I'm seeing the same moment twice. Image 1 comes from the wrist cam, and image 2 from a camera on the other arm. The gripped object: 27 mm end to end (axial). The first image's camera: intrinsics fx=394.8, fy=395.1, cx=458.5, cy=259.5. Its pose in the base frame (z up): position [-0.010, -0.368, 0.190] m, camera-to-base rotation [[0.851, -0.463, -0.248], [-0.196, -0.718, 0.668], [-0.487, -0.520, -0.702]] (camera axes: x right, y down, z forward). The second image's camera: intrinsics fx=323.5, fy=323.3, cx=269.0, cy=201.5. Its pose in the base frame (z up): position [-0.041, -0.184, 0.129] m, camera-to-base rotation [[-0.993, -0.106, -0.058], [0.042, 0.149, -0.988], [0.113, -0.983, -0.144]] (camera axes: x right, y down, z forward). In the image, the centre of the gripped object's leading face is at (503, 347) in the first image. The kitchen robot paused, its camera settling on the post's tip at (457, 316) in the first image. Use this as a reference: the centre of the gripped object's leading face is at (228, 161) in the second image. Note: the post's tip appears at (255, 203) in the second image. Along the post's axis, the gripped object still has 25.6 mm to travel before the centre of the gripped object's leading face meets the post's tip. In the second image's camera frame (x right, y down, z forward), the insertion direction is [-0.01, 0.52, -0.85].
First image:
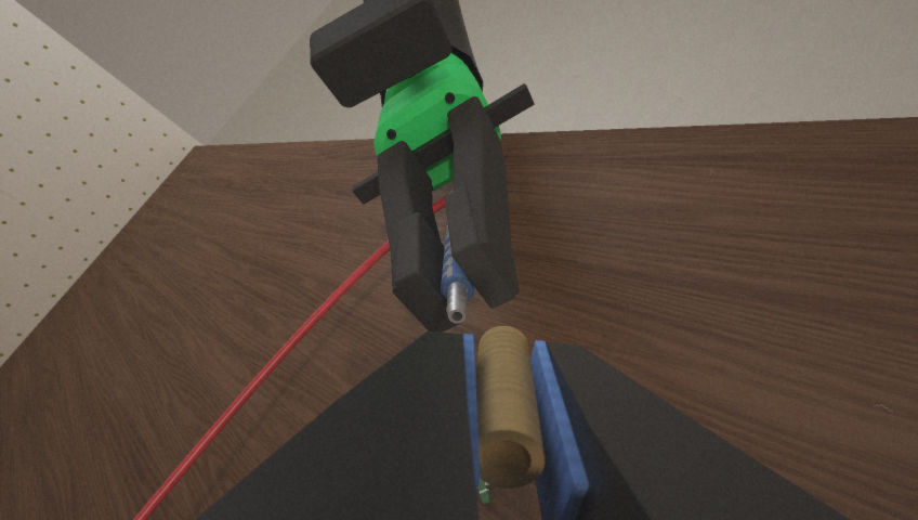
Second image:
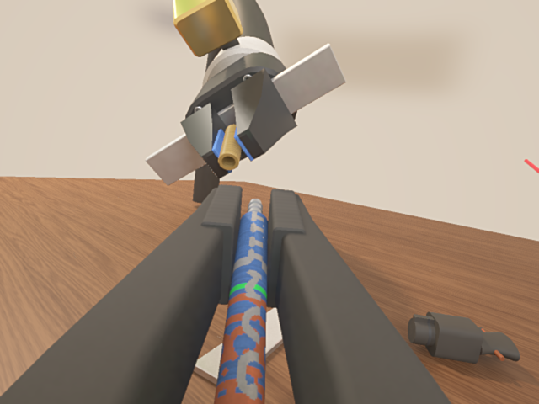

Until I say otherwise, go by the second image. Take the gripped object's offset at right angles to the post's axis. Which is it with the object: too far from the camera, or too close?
Too close to the camera, 3.6 mm.

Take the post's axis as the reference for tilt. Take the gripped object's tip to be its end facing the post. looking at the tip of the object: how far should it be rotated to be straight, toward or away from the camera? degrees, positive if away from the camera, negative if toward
-10°

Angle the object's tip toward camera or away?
toward

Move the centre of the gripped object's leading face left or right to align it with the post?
Right

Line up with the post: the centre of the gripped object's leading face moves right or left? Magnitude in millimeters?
Right, 14.1 mm

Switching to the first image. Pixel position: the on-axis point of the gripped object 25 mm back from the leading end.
(506, 448)

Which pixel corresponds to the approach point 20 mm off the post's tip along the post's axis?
(455, 370)

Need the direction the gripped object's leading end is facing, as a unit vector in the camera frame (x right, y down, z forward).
[0.09, -0.33, 0.94]

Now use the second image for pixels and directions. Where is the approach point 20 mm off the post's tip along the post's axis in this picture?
(257, 180)

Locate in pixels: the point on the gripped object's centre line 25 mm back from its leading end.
(234, 134)

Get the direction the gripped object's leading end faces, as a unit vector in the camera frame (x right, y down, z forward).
[-0.02, 0.65, -0.76]

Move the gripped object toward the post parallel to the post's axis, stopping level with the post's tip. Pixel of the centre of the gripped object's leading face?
(221, 189)

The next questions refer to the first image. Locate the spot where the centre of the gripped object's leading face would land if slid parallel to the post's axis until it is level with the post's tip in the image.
(494, 279)

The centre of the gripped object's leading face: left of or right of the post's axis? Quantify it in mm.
Right, 10.0 mm

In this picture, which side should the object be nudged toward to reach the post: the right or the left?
It should be nudged toward the left.
